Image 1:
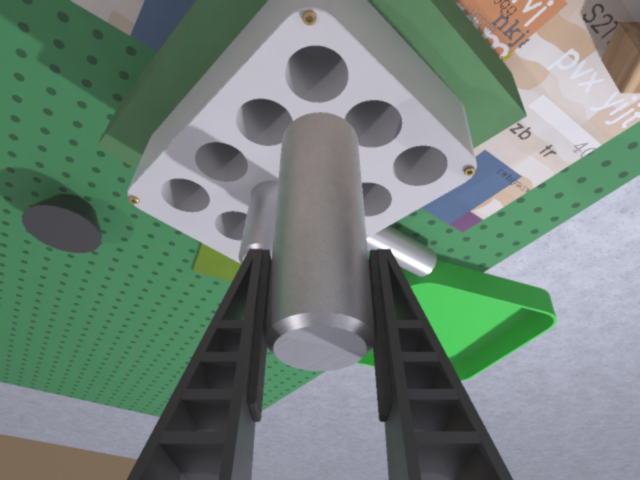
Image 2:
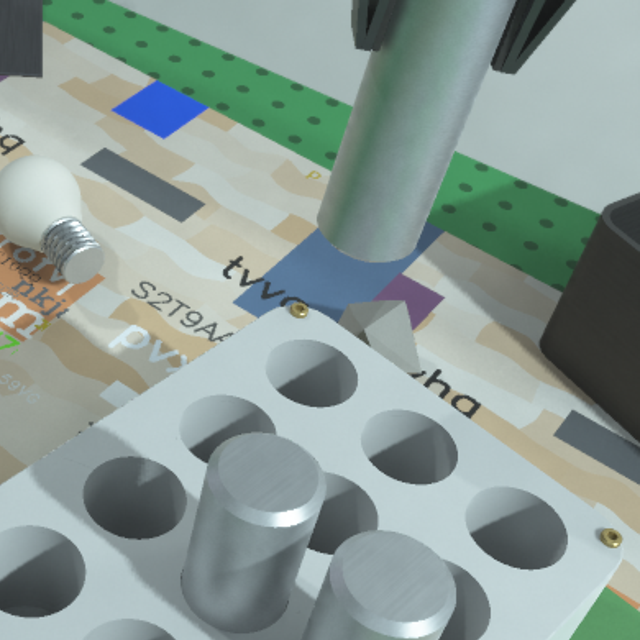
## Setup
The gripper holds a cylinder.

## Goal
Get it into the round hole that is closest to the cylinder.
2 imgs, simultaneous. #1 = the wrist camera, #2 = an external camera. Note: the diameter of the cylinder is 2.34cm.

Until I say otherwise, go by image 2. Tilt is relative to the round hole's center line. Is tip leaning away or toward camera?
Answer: toward
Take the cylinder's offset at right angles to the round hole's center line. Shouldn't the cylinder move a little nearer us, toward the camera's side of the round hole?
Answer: Yes
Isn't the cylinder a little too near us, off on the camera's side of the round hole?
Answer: No
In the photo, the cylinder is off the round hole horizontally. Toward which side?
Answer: The right side
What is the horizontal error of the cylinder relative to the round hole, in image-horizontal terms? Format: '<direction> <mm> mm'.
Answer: right 2.4 mm
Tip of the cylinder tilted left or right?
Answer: Left
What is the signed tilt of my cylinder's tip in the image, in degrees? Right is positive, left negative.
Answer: -2°
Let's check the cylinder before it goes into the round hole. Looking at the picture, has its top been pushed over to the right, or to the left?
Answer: Right
